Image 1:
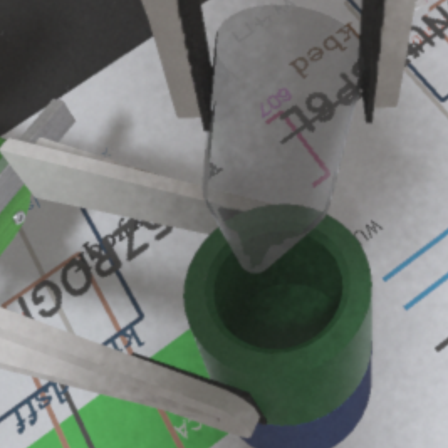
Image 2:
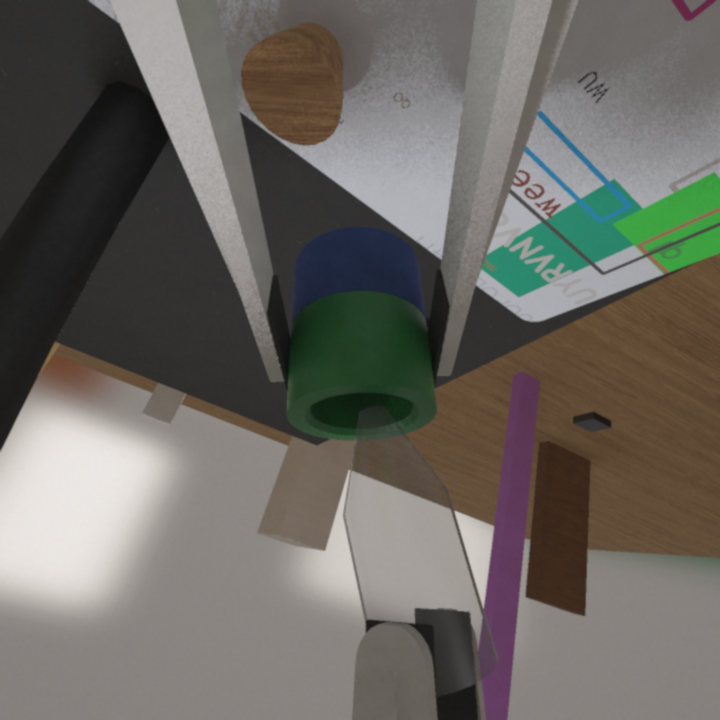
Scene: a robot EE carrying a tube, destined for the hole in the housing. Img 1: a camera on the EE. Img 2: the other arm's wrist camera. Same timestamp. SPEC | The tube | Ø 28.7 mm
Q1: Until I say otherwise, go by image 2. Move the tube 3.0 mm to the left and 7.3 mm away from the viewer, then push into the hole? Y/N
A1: No. Tilt the tube's tail end 11° to the left and 9° toward the viewer, pivoting on its tip. Then make that move, and slide it straight in.
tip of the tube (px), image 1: (254, 260)
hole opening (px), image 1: (277, 282)
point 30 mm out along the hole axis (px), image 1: (264, 211)
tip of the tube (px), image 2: (371, 409)
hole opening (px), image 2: (361, 416)
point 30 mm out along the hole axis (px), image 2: (365, 521)
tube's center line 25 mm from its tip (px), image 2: (394, 498)
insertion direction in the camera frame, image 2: [-0.03, -0.87, 0.49]
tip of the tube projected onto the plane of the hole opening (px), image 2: (371, 406)
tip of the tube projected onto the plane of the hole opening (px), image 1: (255, 262)

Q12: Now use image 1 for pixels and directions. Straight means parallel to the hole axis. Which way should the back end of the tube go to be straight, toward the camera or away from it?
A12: Toward the camera, by 4°.
